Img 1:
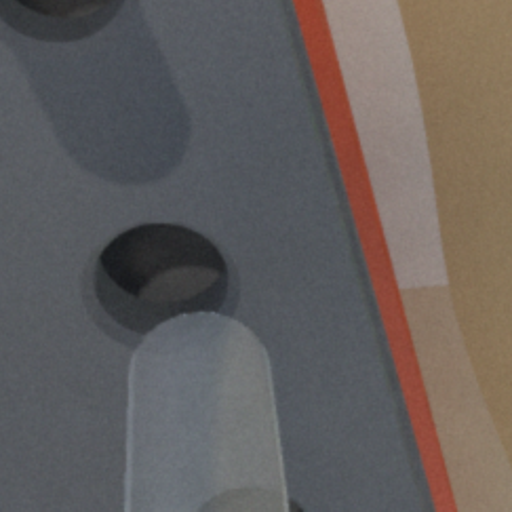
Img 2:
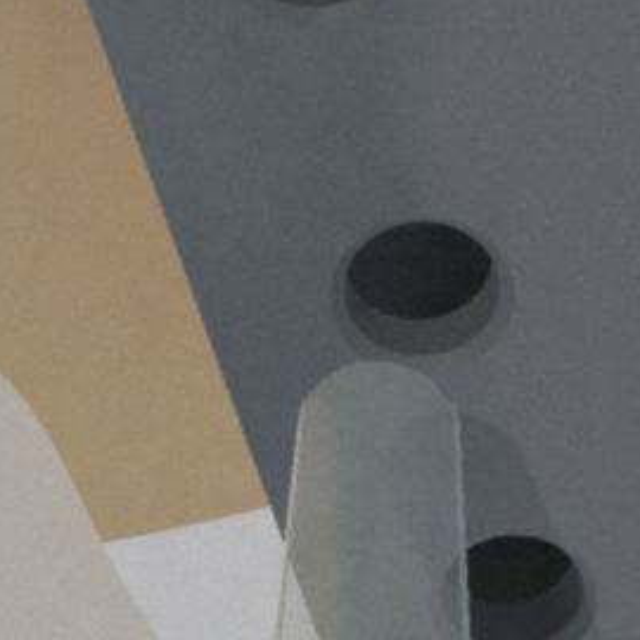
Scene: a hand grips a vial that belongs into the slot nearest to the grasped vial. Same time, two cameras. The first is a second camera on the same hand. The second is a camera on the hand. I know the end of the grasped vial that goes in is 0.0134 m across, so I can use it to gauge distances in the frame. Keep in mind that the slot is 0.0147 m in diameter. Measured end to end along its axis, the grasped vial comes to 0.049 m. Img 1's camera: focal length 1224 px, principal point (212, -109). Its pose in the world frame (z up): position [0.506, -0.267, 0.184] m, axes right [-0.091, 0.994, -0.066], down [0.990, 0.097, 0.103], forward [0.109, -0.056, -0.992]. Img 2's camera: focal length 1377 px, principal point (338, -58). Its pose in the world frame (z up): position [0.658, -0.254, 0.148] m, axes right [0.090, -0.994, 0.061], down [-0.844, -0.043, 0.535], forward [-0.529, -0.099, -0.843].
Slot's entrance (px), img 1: (160, 288)
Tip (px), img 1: (199, 365)
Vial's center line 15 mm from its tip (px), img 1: (205, 485)
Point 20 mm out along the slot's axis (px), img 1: (151, 426)
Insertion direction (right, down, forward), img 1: [0.00, -0.33, 0.94]
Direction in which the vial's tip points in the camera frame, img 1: [-0.04, -0.30, 0.95]
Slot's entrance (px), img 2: (422, 297)
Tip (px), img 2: (378, 420)
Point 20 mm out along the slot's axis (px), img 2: (435, 442)
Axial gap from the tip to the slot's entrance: 15 mm
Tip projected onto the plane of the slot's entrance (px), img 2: (375, 317)
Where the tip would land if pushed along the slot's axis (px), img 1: (201, 270)
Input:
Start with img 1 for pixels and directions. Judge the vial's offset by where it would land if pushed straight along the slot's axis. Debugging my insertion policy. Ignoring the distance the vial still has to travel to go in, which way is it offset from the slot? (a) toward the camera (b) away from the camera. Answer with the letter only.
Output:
a
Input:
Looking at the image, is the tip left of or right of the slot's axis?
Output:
Right
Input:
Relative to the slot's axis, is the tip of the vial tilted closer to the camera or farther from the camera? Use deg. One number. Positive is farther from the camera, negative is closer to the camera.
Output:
2
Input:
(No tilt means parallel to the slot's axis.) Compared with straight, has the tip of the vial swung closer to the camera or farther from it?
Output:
farther
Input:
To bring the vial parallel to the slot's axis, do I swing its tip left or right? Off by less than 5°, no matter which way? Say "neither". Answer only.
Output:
neither
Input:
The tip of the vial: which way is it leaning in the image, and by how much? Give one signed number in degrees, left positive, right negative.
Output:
3°
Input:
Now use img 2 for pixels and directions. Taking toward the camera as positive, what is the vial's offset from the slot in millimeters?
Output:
-2 mm
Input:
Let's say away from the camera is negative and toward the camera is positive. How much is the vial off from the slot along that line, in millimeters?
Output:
-2 mm
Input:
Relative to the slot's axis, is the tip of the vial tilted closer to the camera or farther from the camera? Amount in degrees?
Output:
Closer, 1°
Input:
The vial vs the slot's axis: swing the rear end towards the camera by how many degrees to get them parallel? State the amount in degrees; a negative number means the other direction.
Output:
1
